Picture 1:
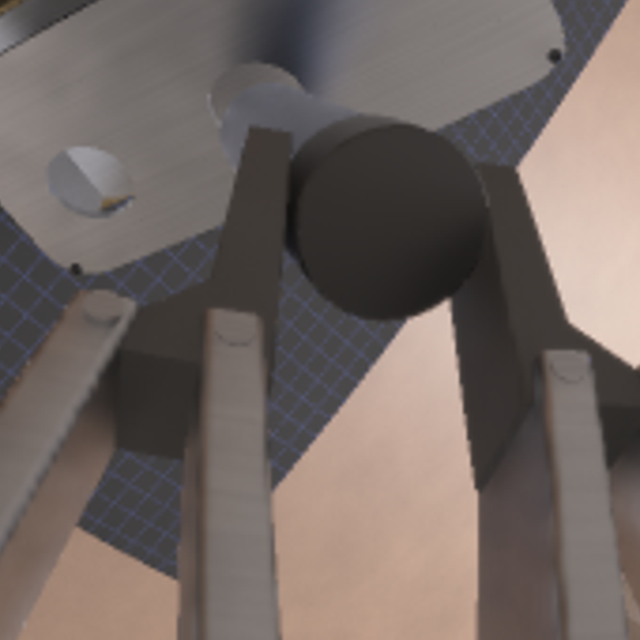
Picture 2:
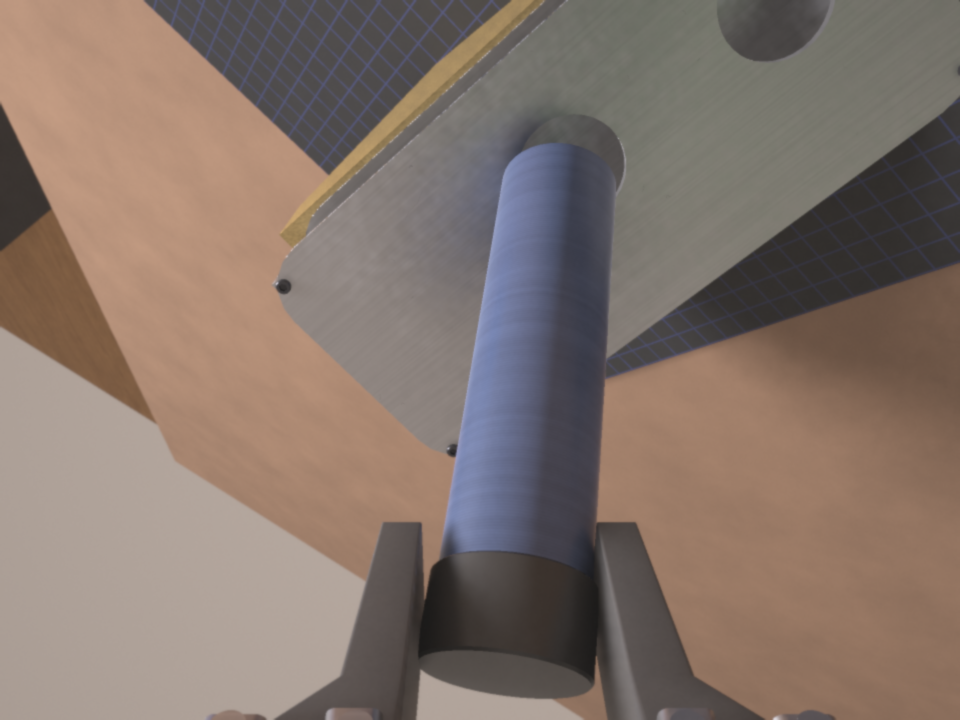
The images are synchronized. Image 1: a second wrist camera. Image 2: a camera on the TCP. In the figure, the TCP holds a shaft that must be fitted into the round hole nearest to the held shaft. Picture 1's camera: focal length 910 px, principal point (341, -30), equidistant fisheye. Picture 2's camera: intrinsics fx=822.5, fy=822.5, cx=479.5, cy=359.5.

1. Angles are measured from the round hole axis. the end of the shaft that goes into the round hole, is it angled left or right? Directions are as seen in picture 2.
right
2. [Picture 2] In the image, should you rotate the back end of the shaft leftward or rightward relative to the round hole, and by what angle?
Rightward, 8°
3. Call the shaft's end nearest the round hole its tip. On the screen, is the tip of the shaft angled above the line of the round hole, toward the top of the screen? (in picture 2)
Yes
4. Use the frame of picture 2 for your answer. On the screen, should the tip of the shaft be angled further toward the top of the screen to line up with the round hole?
No
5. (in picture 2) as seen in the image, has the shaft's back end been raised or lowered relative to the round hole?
it's been lowered.
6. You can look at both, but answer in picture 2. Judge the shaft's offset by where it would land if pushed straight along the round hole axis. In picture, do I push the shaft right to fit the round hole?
Yes
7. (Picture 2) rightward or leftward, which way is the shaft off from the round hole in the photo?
leftward
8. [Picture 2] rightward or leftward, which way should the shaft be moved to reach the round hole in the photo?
rightward
